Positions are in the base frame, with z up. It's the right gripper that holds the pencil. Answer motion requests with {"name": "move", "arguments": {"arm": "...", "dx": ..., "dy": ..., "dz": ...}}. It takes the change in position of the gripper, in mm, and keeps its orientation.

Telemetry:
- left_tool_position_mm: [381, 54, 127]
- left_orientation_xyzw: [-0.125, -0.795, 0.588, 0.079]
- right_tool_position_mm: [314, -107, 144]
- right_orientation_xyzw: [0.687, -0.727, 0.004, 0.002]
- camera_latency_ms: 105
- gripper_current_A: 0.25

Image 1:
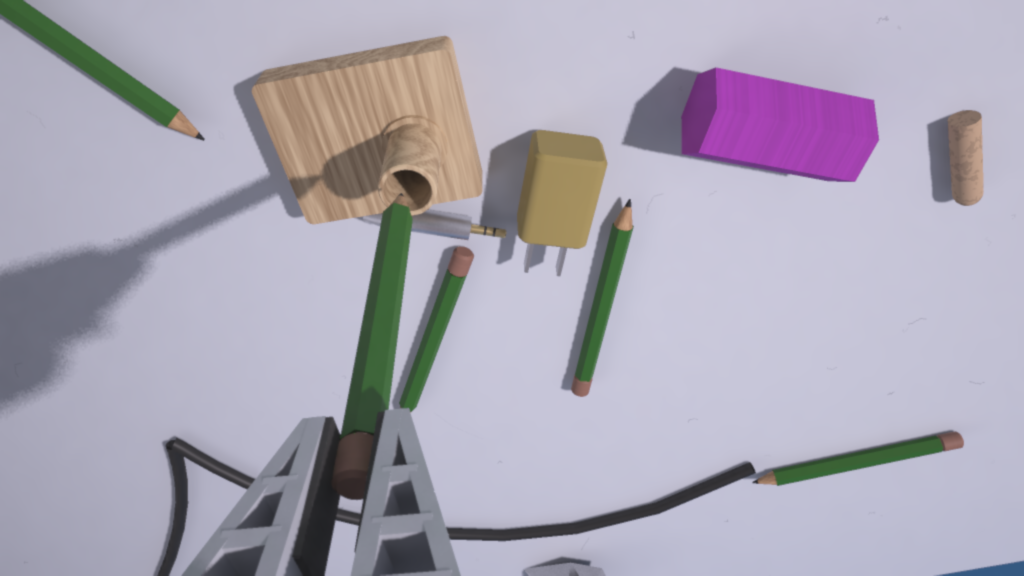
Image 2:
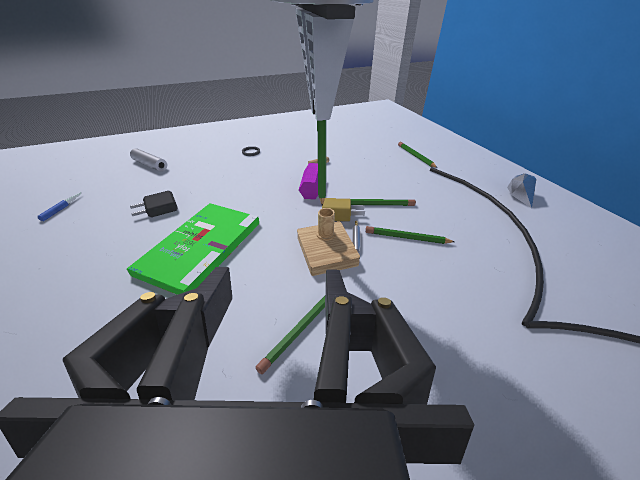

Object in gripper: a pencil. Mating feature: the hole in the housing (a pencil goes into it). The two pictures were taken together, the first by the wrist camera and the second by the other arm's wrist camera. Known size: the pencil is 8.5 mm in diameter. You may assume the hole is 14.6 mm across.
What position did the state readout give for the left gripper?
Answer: [381, 54, 127]
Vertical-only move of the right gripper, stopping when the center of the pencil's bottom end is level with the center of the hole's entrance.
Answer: {"name": "move", "arguments": {"arm": "right", "dx": 0, "dy": 0, "dz": -9}}
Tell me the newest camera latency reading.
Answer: 105 ms
